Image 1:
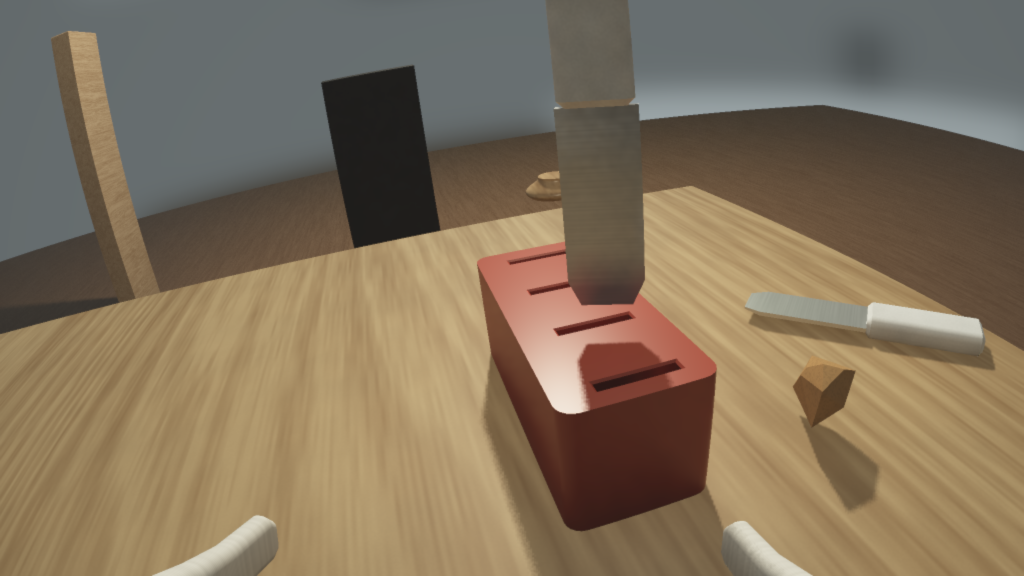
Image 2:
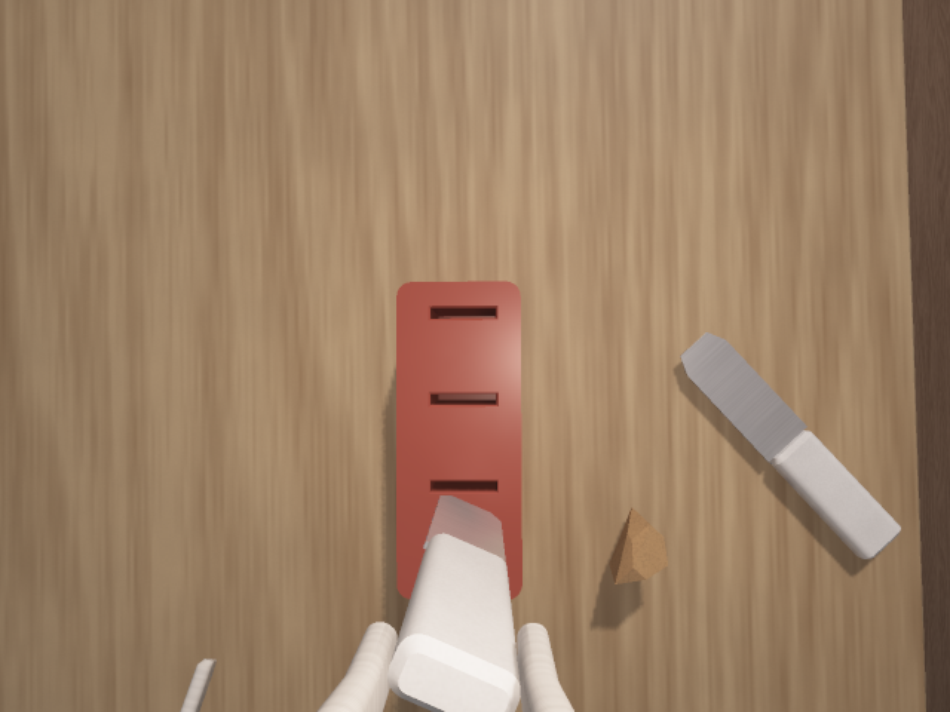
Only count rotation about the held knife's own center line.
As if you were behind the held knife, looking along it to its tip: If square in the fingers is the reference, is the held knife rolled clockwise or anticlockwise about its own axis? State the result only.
clockwise
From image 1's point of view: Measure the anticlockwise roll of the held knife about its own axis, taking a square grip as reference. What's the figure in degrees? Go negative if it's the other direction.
-23.6
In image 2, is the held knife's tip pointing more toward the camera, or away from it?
away
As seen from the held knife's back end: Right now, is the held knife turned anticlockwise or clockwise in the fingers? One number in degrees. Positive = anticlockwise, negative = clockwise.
-23.6
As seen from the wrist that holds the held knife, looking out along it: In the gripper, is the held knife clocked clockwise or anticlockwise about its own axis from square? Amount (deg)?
clockwise, 23.6°
